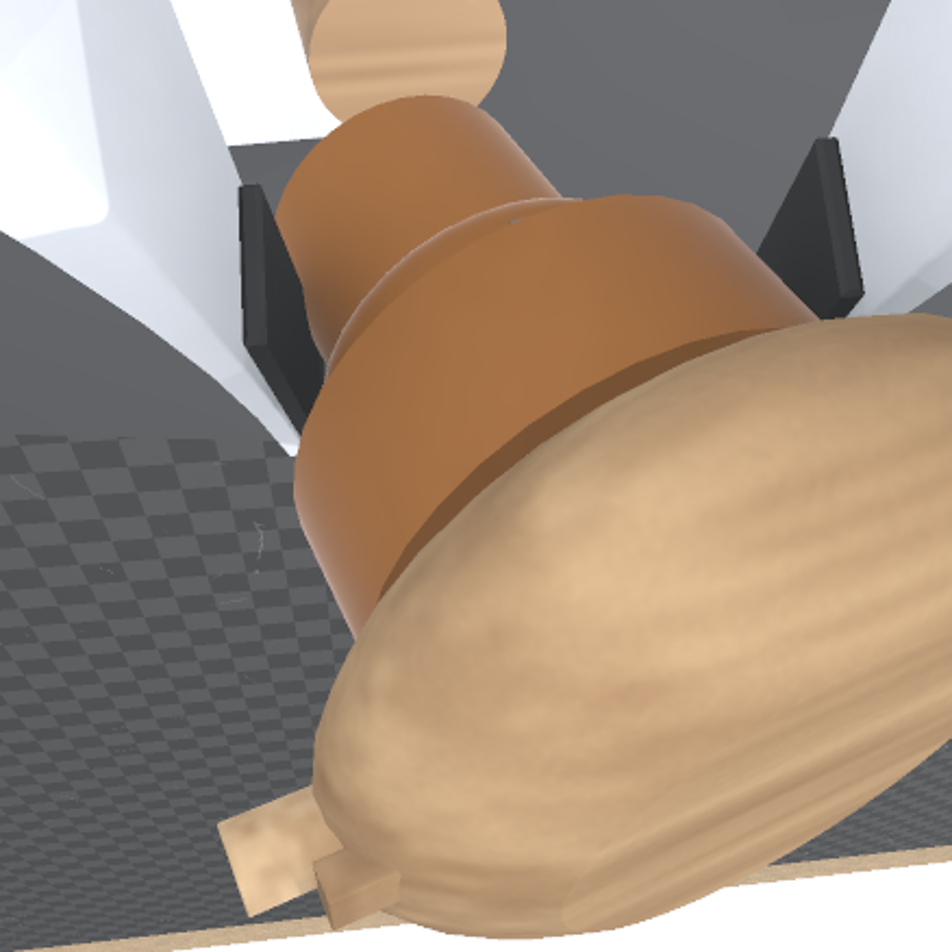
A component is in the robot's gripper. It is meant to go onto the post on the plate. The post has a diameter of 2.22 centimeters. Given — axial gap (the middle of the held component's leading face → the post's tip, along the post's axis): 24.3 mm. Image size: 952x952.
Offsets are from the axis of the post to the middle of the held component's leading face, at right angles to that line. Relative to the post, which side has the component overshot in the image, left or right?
Left
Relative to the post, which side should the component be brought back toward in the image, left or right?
Right
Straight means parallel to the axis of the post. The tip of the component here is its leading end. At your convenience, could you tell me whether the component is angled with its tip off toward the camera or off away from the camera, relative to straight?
Away
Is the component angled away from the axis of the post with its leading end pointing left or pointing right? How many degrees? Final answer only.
12 degrees left
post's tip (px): (409, 54)
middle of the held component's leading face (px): (400, 220)
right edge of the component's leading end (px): (516, 159)
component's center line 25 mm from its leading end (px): (515, 387)
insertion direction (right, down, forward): [-0.24, -0.82, 0.52]
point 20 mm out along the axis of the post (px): (451, 174)
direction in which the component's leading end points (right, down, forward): [-0.43, -0.72, 0.54]
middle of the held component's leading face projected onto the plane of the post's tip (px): (353, 69)
